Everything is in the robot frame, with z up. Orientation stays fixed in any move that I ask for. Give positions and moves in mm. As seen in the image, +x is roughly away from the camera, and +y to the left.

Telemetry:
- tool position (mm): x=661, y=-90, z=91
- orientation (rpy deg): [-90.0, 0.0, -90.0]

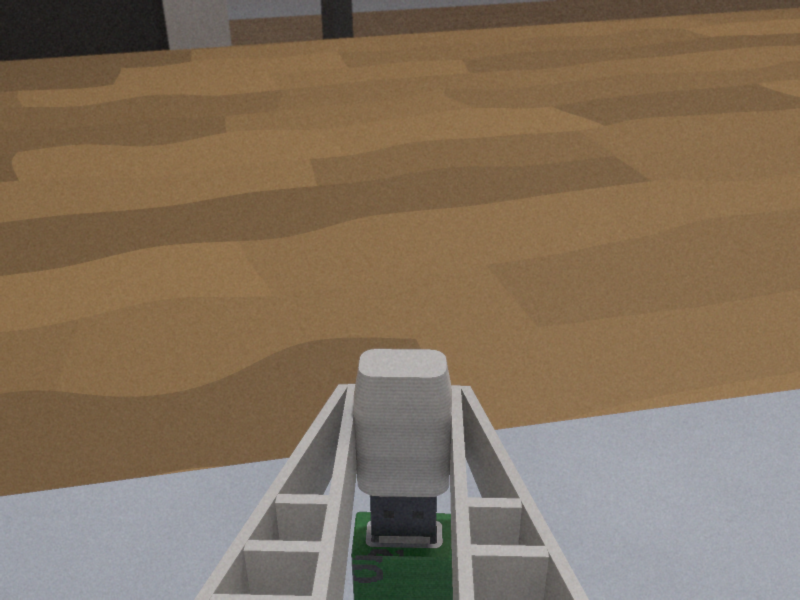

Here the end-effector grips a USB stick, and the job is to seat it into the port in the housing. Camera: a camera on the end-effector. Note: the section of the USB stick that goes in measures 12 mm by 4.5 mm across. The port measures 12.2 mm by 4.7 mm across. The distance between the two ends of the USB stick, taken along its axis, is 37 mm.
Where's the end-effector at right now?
x=661, y=-90, z=91
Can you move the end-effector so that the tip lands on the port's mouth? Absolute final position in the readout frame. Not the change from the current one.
x=661, y=-90, z=89
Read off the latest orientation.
[-90.0, 0.0, -90.0]
